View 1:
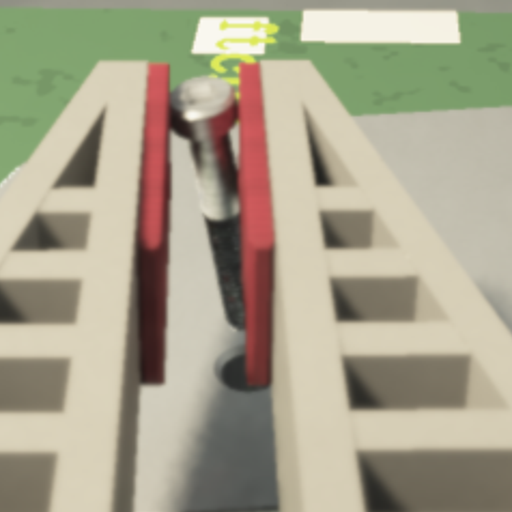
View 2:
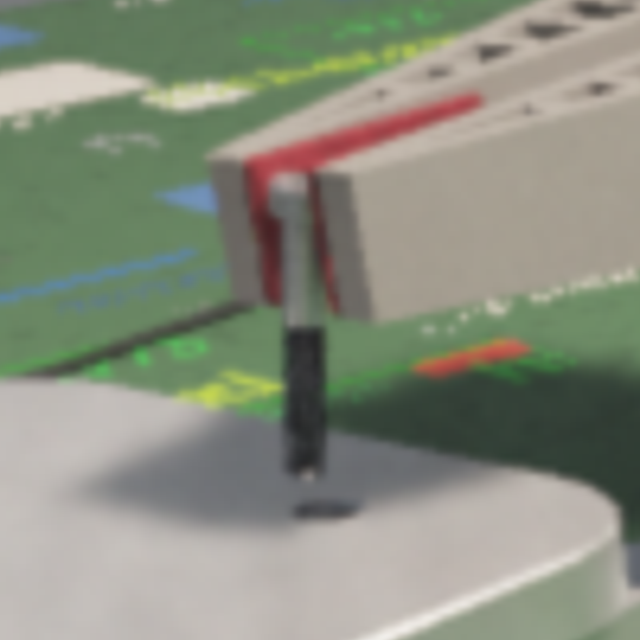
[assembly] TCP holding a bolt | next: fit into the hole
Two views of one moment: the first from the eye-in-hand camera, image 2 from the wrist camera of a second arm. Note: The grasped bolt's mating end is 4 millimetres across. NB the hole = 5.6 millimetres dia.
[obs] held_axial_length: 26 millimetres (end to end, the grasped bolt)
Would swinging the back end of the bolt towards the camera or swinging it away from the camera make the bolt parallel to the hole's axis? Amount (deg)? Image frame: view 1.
4.2 degrees away
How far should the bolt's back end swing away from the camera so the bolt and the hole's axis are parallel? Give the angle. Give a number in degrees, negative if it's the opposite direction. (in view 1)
4.2
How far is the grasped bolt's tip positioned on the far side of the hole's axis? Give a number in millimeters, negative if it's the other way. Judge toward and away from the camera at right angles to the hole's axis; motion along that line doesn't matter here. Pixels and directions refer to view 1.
2
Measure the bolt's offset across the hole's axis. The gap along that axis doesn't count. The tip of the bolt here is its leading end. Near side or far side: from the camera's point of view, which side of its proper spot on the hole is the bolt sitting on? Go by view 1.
Far side
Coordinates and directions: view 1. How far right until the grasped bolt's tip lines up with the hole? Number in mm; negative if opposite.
0
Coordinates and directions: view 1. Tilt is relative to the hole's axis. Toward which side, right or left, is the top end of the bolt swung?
left
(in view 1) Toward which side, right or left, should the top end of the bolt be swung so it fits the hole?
right
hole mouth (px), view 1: (248, 367)
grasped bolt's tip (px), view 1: (245, 318)
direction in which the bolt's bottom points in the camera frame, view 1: [0.17, 0.84, 0.52]
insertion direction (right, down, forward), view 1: [0.04, 0.89, 0.46]
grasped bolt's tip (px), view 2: (304, 472)
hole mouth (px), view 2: (328, 510)
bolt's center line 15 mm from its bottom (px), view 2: (305, 309)
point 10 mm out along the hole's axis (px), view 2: (314, 403)
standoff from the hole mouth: 4 mm
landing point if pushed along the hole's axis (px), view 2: (310, 517)
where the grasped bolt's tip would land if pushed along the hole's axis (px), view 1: (247, 351)
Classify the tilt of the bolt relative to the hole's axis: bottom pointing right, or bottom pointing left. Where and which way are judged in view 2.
left
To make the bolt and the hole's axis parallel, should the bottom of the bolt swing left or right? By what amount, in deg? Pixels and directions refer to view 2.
7.7 degrees right
